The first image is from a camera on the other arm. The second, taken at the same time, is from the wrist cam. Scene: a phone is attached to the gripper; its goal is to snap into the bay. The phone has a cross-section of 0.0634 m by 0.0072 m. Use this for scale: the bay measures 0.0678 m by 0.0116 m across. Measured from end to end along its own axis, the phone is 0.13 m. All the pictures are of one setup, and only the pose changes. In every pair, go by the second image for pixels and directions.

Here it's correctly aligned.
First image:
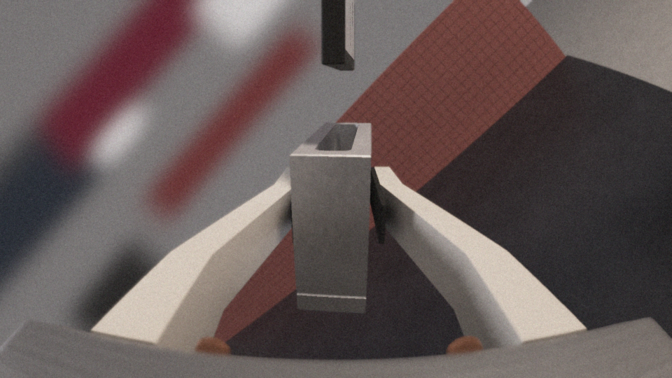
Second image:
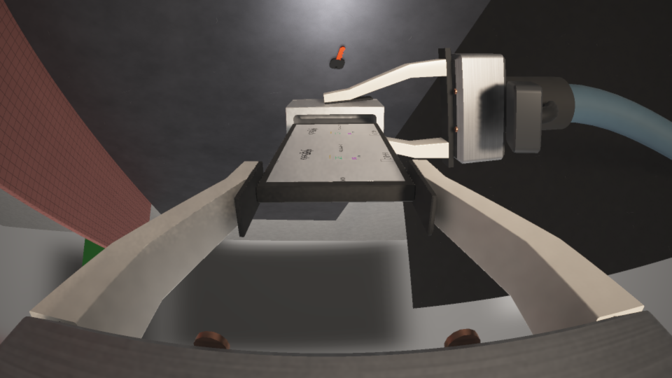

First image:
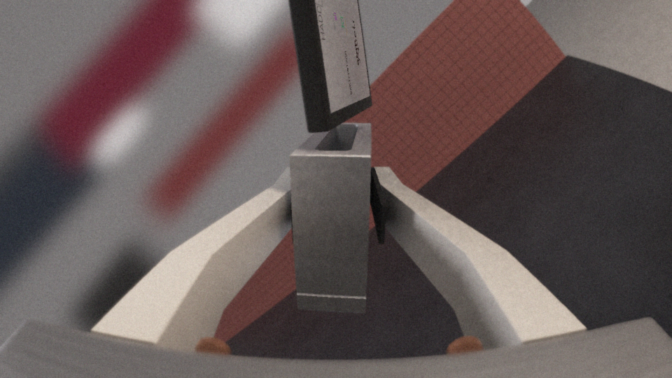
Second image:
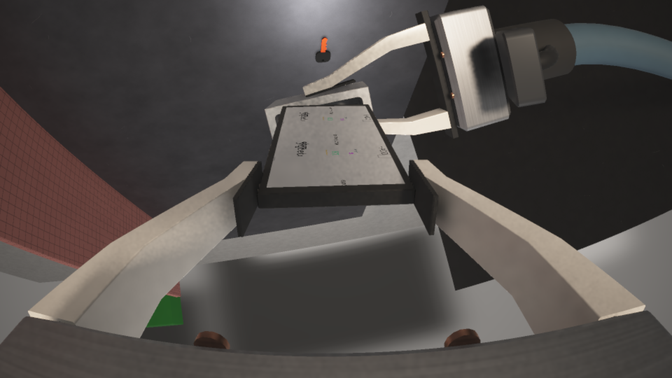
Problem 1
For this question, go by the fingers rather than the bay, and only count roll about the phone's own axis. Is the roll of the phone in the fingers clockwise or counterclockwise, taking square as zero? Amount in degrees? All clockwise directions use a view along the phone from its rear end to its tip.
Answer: 0 degrees

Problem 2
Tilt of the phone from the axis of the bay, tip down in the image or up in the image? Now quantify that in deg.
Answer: up, 7 degrees

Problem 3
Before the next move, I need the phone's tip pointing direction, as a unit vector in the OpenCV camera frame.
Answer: [-0.06, -0.48, 0.88]

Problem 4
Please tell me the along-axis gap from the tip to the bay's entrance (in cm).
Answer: 0.78 cm

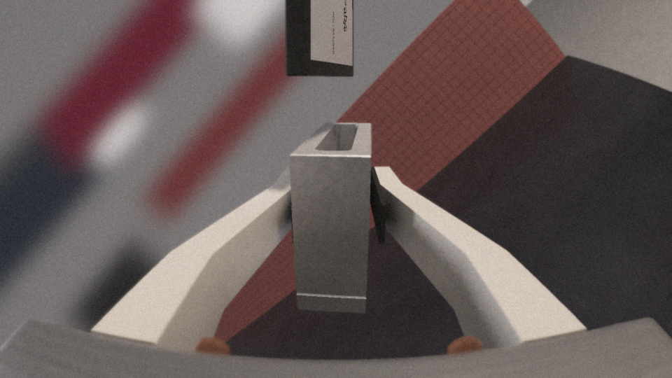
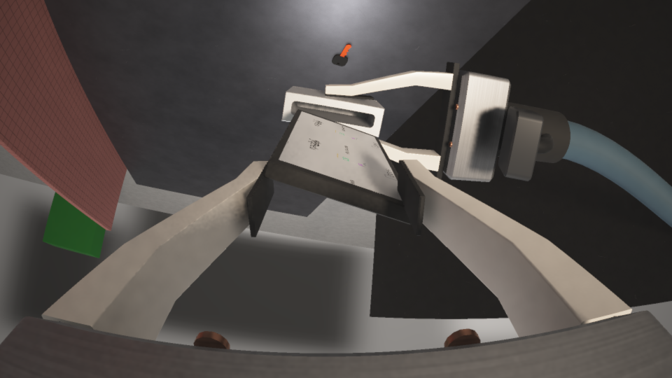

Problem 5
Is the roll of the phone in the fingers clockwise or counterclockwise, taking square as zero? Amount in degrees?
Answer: clockwise, 20 degrees

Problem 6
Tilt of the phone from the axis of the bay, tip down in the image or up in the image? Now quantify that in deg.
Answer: 0 degrees

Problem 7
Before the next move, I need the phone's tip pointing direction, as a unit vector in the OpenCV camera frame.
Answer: [-0.02, -0.37, 0.93]

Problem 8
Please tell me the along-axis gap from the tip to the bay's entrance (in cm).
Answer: 2.32 cm
